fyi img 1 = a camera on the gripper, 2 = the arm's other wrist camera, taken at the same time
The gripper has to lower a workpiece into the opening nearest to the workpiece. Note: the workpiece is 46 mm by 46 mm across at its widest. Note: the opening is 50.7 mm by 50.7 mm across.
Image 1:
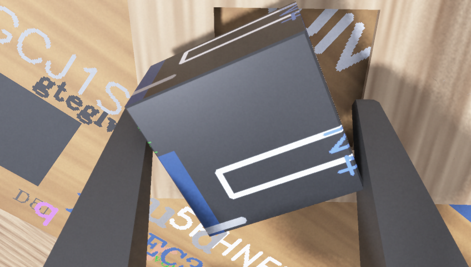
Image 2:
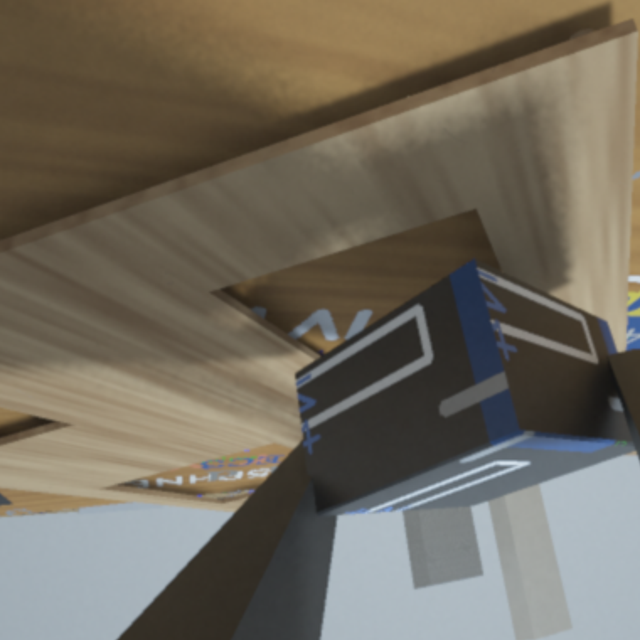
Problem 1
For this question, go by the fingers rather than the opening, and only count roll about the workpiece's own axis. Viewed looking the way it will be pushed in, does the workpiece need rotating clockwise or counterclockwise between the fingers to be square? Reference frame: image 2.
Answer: clockwise
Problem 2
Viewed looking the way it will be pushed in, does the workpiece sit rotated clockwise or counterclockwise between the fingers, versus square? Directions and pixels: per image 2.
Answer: counterclockwise
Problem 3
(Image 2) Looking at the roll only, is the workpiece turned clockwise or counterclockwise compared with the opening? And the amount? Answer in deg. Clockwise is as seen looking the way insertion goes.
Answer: Counterclockwise, 25.4 degrees
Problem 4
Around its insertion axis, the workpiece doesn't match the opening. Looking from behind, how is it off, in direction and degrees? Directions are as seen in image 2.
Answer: Counter-clockwise by 25.4°
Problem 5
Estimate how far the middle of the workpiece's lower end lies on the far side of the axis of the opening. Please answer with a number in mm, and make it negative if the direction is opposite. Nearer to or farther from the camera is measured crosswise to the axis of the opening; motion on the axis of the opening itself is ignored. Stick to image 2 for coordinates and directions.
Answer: -3.4
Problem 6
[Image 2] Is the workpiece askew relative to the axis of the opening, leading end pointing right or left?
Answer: Left
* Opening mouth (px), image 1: [290, 85]
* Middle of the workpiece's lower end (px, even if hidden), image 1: [251, 101]
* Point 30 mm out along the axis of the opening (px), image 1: [300, 129]
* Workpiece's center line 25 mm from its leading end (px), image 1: [250, 143]
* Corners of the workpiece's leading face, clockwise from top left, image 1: [153, 66], [294, 3], [344, 134], [218, 177]
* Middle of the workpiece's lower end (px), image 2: [457, 344]
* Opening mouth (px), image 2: [390, 308]
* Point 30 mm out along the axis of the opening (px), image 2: [411, 443]
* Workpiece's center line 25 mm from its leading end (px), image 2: [485, 463]
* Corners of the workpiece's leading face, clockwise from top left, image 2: [297, 370], [473, 258], [603, 319], [448, 395]
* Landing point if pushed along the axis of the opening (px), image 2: [447, 291]
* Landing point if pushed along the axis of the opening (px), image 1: [251, 85]
